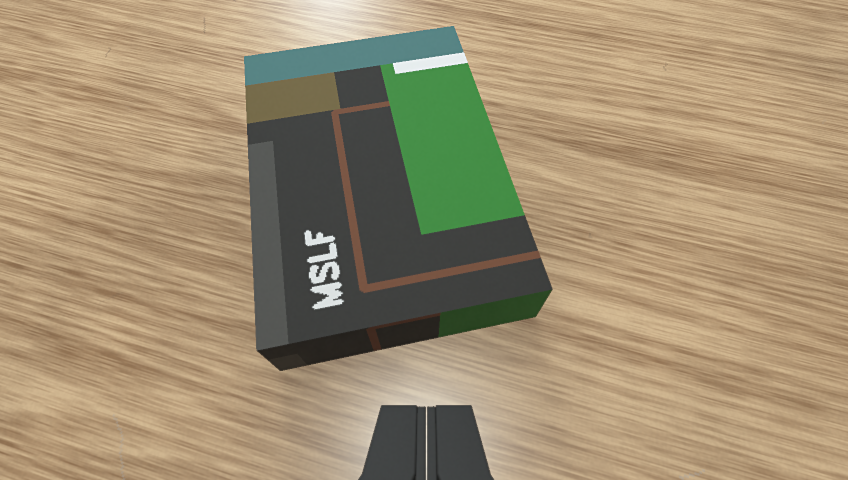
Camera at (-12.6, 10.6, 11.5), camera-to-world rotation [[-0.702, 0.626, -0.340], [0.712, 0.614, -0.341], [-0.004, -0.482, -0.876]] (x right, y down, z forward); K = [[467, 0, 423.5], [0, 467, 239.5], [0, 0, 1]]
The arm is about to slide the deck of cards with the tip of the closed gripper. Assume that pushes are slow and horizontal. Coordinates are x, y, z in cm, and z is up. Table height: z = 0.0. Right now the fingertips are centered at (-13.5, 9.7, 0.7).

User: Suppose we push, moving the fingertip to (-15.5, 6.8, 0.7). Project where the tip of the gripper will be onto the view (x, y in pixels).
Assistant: (400, 284)

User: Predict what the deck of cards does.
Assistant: It slides along with almost no turn.

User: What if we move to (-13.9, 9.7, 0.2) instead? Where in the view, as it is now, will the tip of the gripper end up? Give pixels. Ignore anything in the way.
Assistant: (439, 421)
